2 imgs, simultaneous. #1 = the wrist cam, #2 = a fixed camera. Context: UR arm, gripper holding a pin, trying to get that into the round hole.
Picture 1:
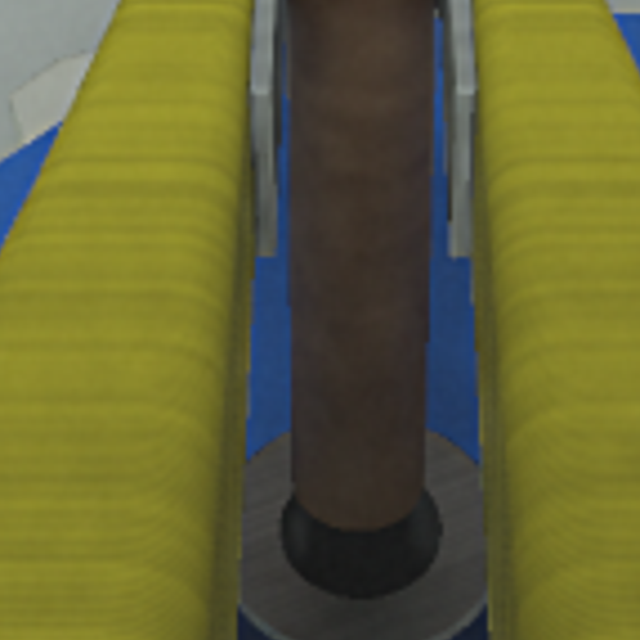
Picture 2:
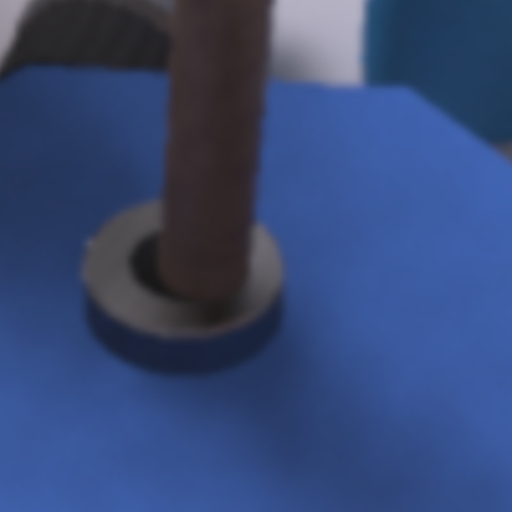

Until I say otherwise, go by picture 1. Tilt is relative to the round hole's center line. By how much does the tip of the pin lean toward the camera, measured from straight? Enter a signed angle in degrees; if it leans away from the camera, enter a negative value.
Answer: 4°
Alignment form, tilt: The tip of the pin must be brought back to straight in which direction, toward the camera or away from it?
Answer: The tip must be brought back 4° away from the camera.
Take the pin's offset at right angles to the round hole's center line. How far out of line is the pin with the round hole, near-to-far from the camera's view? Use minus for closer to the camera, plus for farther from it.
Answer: +3.0 mm
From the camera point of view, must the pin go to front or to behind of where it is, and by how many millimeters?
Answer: To front, 3.0 mm
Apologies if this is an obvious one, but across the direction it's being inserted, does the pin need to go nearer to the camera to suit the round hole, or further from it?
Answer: nearer
